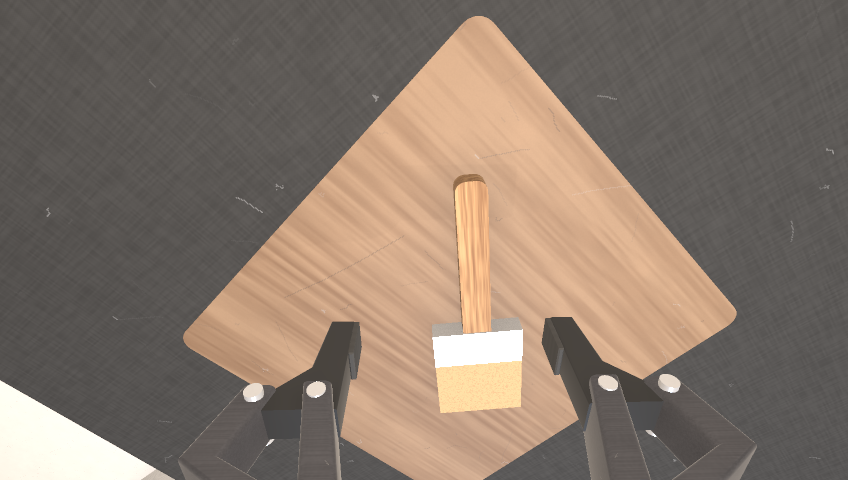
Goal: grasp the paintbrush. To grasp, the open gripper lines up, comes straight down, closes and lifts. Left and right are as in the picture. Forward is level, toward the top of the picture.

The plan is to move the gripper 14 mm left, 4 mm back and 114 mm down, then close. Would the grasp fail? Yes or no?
Yes

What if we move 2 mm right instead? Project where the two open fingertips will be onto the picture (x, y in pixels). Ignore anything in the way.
[367, 333] and [549, 330]

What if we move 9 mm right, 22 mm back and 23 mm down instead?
[395, 339] and [542, 336]
